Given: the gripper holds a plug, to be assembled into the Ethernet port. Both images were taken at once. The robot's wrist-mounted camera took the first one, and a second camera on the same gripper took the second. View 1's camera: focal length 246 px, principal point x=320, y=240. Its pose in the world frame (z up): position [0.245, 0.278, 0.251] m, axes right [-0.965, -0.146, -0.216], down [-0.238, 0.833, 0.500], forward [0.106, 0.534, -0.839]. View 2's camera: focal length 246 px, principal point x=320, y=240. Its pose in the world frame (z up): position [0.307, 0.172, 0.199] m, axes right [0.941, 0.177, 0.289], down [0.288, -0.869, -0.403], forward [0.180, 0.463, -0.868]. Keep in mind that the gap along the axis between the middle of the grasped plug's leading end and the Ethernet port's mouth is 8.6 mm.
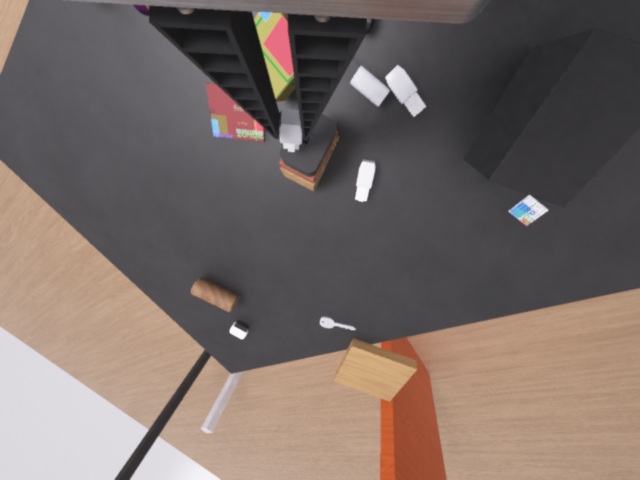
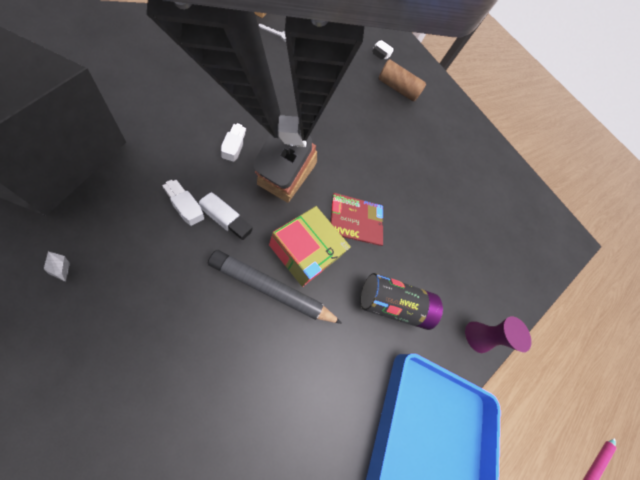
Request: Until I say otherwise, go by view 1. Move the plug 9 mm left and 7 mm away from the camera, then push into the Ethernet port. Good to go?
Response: No. That move goes the wrong way. Tilt the plug's back end 5.8° left and 3.9° toward the camera, pivoting on its tip. Roll it 25.3° clockwise, as seen from its back end. Shift the plug 9 mm right and 7 mm away from the camera. Then guide it straight in.
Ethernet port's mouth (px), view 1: x=302, y=137
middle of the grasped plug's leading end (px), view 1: x=291, y=144
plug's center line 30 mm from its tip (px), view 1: x=291, y=125
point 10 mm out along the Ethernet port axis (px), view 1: x=301, y=132
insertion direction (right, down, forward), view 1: [-0.03, -0.05, 1.00]
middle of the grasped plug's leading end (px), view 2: x=298, y=141
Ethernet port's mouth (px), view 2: x=288, y=155
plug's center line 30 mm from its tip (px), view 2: x=291, y=129
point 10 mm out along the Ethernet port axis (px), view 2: x=287, y=151
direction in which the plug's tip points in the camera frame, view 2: [0.07, -0.13, 0.99]
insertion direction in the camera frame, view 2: [-0.03, -0.05, 1.00]
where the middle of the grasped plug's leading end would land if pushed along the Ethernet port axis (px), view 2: x=299, y=145
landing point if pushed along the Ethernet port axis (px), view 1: x=292, y=148
